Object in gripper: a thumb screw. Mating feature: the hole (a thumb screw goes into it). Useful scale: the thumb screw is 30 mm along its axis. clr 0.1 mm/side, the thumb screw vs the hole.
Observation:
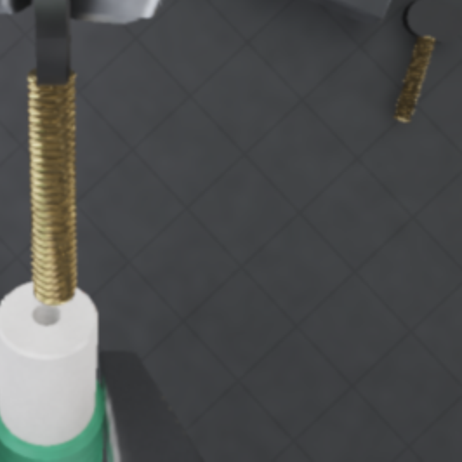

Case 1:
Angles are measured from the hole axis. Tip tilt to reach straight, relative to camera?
4° away from the camera.

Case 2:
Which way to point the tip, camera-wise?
Away from the camera.

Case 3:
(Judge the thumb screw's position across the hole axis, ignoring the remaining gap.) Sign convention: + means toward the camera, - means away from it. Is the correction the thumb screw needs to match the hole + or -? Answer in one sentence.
The correction is -.

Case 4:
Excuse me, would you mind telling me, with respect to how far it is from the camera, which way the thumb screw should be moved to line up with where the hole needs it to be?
Farther from the camera

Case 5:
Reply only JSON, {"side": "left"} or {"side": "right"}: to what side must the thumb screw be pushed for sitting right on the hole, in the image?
{"side": "left"}
